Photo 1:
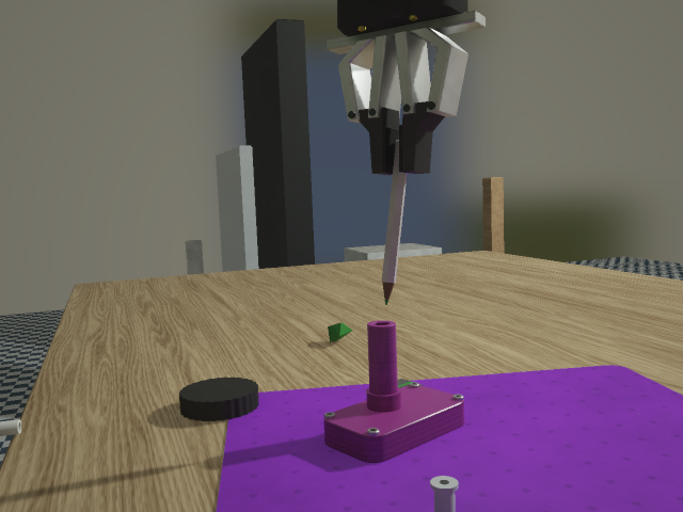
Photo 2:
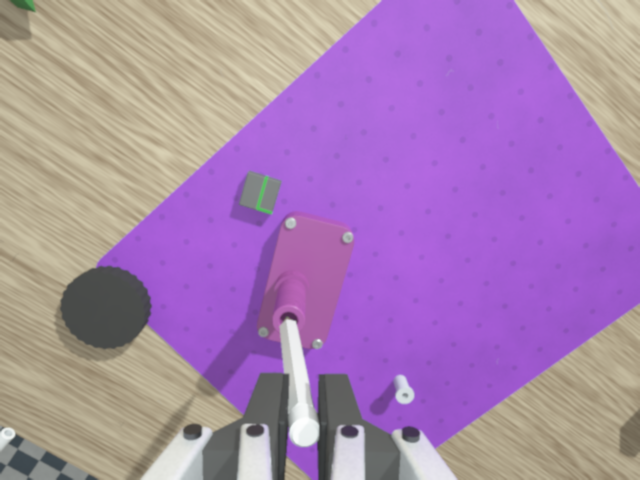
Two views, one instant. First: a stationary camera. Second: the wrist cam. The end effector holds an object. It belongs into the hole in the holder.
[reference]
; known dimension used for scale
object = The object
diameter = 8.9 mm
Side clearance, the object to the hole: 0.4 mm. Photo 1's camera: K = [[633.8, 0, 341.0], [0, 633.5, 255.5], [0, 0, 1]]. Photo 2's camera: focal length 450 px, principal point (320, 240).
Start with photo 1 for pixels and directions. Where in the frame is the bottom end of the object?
(386, 305)
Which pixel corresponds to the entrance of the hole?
(381, 323)
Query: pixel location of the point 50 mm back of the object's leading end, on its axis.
(394, 223)
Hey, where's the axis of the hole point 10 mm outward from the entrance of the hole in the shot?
(380, 307)
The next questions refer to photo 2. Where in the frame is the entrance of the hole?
(288, 321)
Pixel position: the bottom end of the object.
(287, 317)
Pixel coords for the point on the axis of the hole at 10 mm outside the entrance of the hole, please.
(287, 329)
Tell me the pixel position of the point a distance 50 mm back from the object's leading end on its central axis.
(293, 360)
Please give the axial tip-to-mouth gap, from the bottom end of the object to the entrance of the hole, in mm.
10.0 mm
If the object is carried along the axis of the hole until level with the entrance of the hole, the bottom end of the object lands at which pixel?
(288, 309)
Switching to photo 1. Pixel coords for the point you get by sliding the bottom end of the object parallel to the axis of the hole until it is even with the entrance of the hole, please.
(386, 321)
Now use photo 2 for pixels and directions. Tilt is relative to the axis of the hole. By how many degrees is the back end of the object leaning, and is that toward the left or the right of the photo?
5°, toward the right.
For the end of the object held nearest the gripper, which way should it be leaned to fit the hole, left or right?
left
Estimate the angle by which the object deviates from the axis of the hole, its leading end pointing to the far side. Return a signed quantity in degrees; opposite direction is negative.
6
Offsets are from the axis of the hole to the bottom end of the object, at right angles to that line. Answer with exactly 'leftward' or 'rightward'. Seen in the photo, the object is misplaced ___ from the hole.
leftward
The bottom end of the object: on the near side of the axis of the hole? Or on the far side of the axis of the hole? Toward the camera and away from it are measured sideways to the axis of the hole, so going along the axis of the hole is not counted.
near side
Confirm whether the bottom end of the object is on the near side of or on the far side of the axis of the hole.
near side
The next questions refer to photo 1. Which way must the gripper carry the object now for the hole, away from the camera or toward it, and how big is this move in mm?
Toward the camera, 5.6 mm.
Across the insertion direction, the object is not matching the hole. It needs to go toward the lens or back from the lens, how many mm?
Toward the lens, 5.6 mm.
